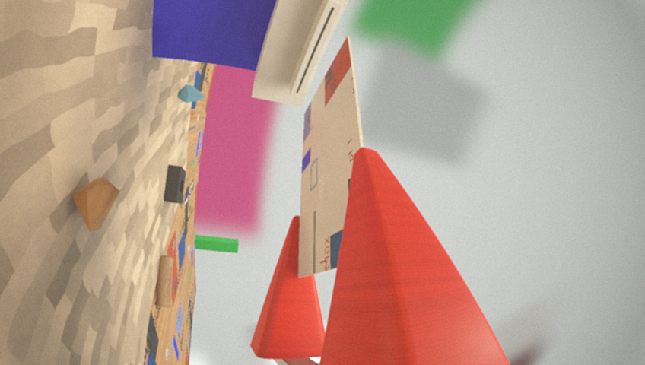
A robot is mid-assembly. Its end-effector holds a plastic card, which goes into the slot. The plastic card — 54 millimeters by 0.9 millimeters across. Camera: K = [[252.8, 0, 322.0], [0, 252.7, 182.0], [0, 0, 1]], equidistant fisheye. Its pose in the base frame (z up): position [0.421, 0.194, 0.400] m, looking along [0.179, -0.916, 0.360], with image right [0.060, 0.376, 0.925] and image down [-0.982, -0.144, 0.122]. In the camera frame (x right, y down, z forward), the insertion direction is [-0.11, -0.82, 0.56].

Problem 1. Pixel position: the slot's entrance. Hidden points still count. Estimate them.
(313, 53)
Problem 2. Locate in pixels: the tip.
(323, 79)
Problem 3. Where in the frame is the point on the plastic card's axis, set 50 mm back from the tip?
(323, 170)
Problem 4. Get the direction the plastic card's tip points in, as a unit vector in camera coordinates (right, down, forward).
[0.00, -0.90, 0.44]
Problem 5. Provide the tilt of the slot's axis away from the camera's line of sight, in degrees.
26°
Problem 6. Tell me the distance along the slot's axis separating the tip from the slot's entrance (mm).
18.2 mm
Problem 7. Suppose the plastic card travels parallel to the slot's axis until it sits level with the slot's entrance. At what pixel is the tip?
(319, 61)
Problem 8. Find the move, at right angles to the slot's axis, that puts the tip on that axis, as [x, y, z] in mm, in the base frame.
[1.7, 3.5, -5.2]
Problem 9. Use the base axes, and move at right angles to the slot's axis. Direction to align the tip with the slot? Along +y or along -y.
+y
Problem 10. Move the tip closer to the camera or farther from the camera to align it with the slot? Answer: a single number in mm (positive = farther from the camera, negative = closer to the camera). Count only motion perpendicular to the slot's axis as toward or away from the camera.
-6.0
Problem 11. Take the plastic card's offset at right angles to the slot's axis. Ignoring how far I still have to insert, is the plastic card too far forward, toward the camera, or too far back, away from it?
It's too far back.
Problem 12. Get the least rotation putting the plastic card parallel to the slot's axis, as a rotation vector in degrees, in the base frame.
[1, 2, -10]
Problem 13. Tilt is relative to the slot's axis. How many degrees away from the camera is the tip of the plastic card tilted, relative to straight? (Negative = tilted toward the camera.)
-8°
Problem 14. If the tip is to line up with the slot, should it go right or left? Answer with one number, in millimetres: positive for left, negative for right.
2.5
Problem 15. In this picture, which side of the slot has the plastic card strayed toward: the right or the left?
It has strayed toward the right.
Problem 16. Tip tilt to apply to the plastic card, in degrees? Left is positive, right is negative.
+8°
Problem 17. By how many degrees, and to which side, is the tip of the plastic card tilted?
8° to the right
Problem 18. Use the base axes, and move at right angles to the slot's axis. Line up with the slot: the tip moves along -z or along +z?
-z
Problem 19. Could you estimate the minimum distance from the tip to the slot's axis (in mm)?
6.5 mm
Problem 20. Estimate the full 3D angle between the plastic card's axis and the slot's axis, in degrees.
11°
